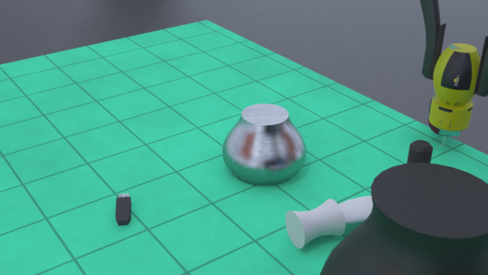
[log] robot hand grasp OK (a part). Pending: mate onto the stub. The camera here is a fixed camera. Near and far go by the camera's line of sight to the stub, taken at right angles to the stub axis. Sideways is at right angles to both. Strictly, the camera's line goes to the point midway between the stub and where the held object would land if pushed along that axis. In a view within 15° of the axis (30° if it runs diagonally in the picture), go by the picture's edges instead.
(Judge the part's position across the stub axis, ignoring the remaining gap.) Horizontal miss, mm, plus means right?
11.9 mm
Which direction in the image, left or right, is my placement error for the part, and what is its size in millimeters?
Right, 11.9 mm
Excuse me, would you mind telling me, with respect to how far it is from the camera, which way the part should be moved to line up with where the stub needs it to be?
Farther from the camera
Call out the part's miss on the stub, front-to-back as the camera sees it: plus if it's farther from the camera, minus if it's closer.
-6.5 mm
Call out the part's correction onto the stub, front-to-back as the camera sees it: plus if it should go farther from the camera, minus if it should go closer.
+6.5 mm
